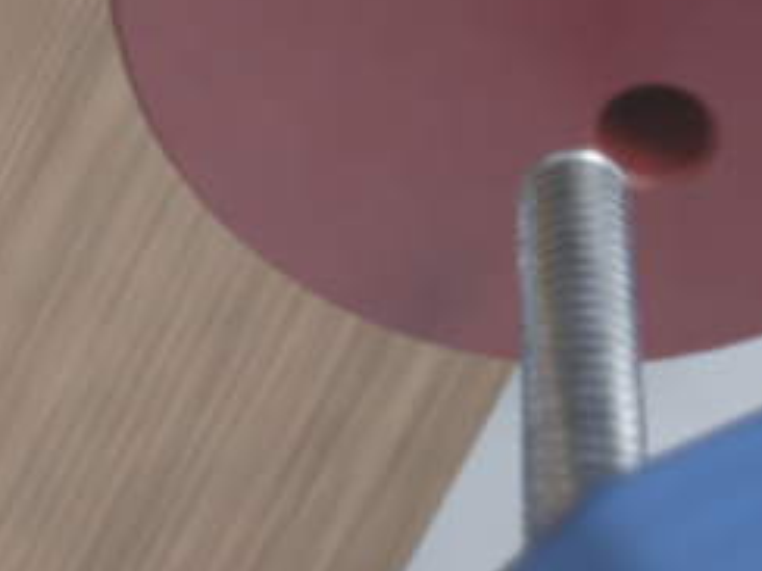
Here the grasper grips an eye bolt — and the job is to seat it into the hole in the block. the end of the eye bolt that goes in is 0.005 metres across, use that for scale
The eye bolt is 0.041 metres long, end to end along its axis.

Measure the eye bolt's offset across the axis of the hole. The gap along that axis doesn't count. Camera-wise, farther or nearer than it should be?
Nearer
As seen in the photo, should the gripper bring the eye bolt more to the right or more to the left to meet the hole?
It should bring it more to the right.
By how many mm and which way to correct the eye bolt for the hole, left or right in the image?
3.7 mm right
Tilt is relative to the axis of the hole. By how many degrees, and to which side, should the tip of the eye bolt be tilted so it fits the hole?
2° to the right
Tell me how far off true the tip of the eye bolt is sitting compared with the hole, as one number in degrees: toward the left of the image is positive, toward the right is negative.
2°
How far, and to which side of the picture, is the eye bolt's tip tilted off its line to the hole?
2° to the left
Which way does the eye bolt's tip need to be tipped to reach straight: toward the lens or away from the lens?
Toward the lens, by 2°.
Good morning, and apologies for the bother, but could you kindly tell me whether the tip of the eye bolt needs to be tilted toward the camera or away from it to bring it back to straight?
Toward
